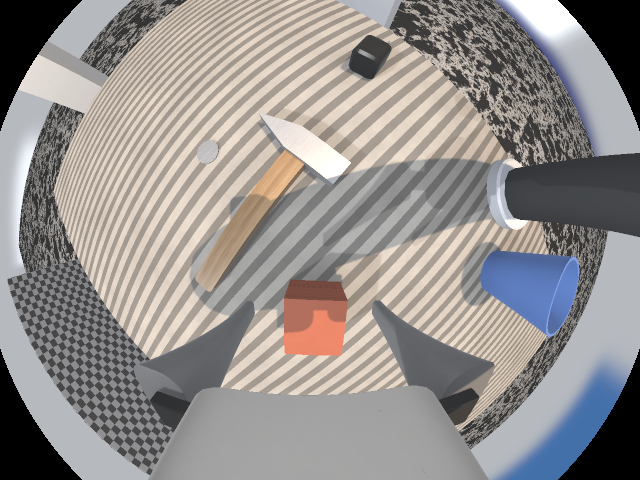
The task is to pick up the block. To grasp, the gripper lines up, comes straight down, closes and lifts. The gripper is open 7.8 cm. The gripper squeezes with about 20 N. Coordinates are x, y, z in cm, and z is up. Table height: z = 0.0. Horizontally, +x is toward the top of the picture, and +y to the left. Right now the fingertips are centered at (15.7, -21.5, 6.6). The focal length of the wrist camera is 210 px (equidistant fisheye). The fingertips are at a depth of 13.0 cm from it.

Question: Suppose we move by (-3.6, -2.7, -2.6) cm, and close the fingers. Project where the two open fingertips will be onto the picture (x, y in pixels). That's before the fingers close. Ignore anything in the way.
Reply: (298, 334) and (390, 329)

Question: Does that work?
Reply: No
